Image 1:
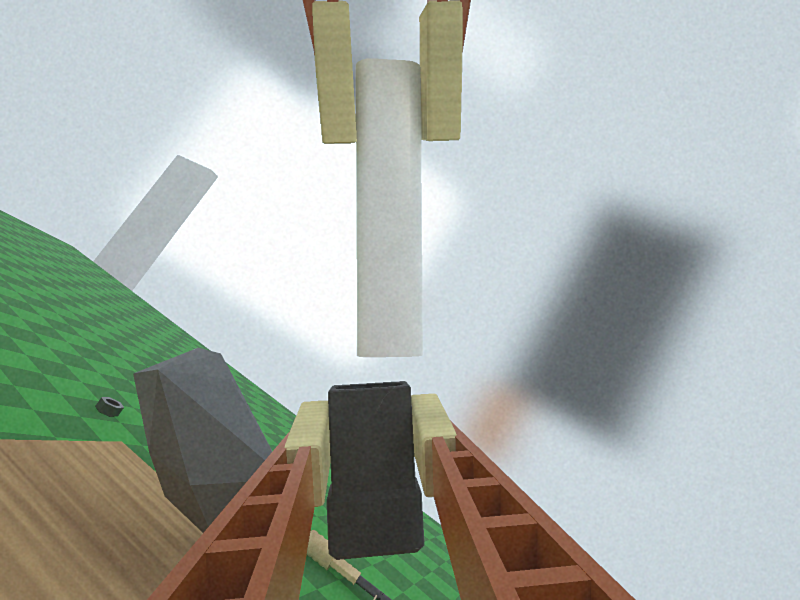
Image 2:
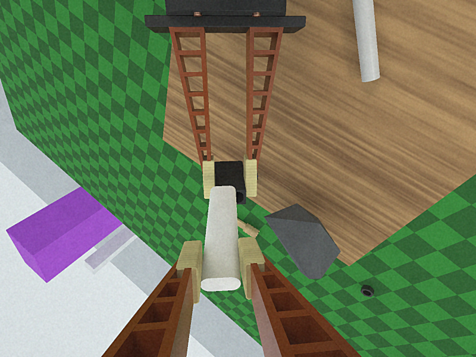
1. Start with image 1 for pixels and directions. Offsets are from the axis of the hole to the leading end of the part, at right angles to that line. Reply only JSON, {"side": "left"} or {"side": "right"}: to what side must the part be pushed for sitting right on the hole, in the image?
{"side": "left"}
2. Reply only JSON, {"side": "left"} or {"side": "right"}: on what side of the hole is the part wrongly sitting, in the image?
{"side": "right"}
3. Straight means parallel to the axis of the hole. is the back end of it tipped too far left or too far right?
right
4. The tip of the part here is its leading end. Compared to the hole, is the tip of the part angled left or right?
Left.
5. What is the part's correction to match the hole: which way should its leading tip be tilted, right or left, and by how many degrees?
Right, 2 degrees
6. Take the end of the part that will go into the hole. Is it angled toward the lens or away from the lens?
Away from the lens
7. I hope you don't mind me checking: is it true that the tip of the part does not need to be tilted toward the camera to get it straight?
No
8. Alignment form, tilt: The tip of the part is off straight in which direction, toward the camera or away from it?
The tip is off straight by 3° away from the camera.
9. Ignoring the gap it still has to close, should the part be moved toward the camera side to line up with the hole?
No
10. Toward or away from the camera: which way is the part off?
Toward the camera
